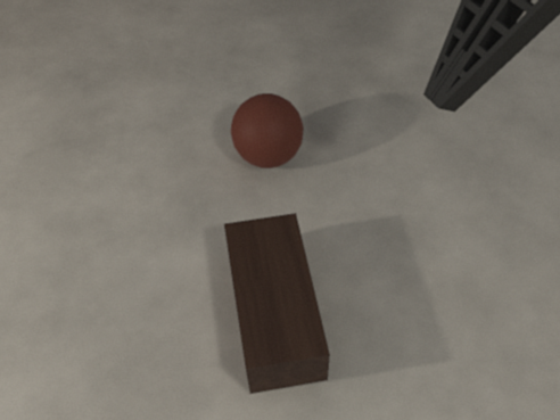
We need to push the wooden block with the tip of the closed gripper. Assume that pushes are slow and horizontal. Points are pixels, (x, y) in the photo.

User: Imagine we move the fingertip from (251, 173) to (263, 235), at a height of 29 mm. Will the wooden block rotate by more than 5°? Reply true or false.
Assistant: false
